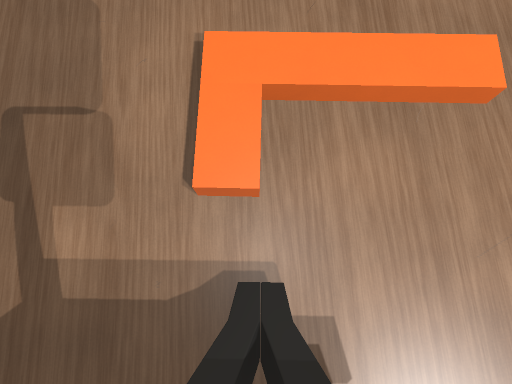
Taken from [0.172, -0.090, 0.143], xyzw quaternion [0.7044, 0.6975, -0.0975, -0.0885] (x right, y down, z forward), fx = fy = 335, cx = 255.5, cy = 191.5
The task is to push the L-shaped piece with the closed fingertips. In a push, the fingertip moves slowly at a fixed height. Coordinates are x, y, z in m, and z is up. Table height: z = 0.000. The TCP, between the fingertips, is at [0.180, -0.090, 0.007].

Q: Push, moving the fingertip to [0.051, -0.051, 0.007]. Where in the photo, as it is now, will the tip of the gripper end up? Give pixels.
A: [336, 23]

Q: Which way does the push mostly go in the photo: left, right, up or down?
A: up

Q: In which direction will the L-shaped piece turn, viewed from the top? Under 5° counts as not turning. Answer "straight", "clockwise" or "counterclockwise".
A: straight
